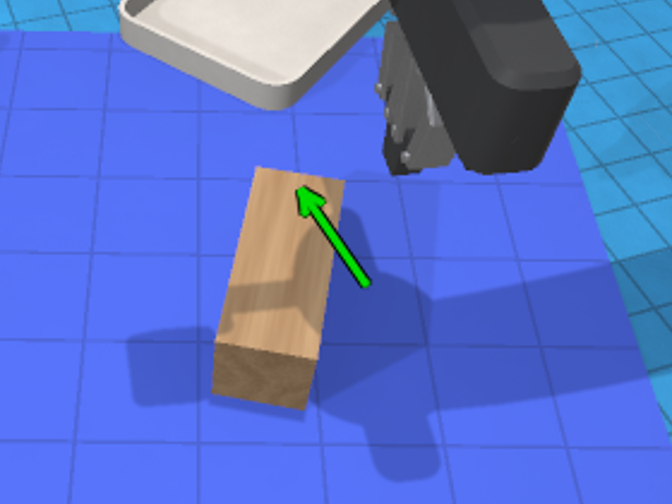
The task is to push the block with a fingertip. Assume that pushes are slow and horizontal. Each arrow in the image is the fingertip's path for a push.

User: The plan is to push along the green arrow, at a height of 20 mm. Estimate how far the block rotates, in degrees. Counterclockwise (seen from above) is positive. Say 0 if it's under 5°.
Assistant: 20
